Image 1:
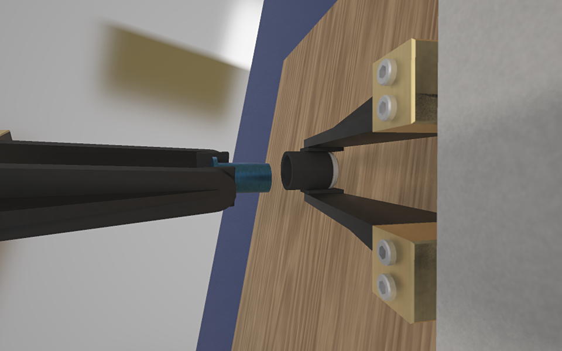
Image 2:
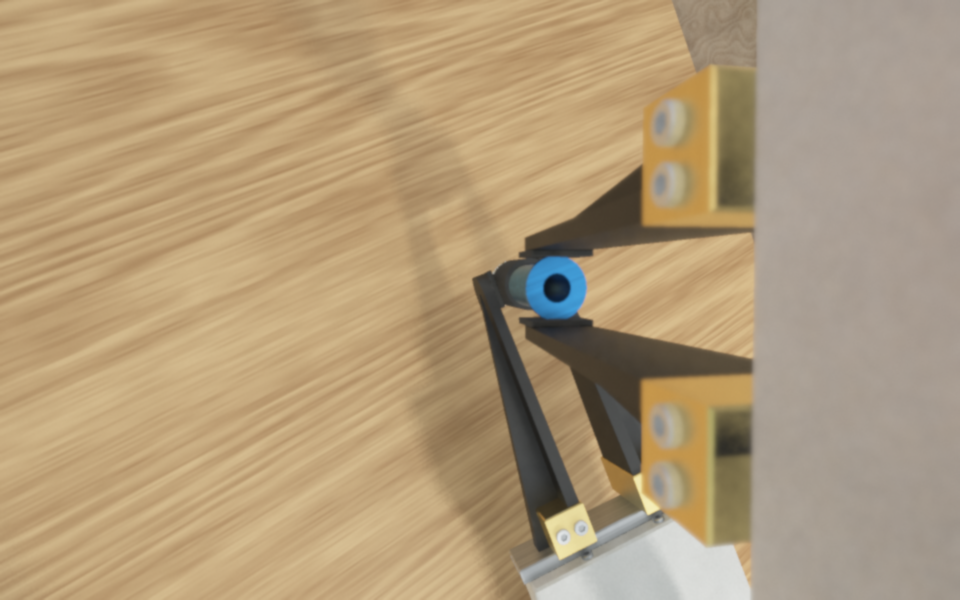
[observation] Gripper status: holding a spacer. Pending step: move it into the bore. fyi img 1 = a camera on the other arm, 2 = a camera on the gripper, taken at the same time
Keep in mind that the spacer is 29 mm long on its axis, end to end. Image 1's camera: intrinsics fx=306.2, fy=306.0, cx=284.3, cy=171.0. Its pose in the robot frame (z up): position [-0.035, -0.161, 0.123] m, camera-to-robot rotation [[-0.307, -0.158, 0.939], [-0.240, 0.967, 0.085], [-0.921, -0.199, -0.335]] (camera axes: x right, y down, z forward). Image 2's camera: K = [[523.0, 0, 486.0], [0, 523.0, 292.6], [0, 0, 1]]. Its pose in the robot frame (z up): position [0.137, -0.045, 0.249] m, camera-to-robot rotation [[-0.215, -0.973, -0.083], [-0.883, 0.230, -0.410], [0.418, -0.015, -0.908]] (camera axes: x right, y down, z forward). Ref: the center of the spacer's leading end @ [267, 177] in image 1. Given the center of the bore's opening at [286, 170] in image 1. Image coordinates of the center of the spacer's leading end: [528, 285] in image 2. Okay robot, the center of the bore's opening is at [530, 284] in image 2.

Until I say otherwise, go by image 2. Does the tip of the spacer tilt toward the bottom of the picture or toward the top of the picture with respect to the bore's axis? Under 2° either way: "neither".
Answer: neither
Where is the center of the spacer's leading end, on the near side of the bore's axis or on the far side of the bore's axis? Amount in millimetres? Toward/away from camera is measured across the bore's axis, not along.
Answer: 4 mm to the near side
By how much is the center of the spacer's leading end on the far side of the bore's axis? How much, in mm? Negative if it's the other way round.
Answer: -4
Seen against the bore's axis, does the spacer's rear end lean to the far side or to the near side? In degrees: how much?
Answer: 1.3° to the far side
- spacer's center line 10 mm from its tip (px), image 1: [249, 177]
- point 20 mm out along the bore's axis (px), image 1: [249, 171]
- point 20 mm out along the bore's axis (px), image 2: [546, 285]
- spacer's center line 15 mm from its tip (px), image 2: [542, 286]
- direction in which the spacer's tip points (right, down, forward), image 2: [-0.24, -0.05, 0.97]
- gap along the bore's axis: 10 mm
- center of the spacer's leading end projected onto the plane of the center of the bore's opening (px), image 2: [521, 284]
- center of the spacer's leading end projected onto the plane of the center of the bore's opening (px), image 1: [285, 177]
